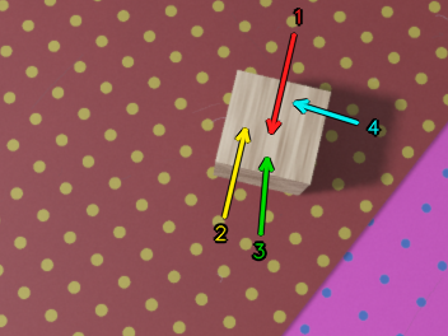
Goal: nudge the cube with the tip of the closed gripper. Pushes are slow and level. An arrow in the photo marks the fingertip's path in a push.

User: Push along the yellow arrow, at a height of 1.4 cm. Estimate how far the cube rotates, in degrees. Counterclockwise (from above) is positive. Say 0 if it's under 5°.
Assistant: -29
